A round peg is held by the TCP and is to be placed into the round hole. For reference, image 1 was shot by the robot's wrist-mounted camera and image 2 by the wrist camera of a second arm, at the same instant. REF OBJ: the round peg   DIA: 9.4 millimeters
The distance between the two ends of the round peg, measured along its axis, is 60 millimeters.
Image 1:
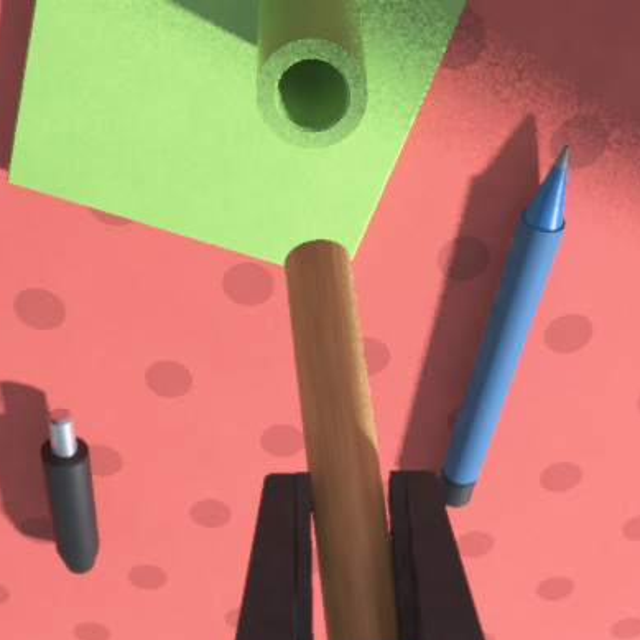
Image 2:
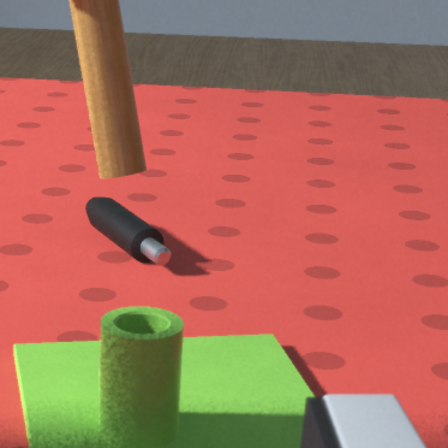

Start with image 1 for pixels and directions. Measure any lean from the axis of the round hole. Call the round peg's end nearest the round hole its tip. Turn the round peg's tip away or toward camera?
away
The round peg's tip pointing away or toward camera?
toward
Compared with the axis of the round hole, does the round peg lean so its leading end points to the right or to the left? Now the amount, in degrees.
5° left
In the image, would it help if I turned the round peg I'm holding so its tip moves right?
Yes
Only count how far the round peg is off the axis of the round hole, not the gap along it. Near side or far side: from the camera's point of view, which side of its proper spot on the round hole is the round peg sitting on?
Far side
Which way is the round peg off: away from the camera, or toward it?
away
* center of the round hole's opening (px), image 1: [312, 95]
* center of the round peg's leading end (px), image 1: [317, 263]
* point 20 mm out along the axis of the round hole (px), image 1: [313, 170]
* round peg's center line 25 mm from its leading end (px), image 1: [336, 414]
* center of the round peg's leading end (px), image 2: [123, 173]
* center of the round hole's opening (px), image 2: [142, 322]
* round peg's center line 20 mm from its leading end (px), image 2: [106, 71]
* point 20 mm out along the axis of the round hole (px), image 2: [145, 227]
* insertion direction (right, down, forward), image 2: [-0.01, 0.92, 0.40]
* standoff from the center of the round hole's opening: 28 mm
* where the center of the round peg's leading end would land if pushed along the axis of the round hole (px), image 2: [119, 307]
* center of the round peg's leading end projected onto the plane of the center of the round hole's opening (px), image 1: [314, 151]
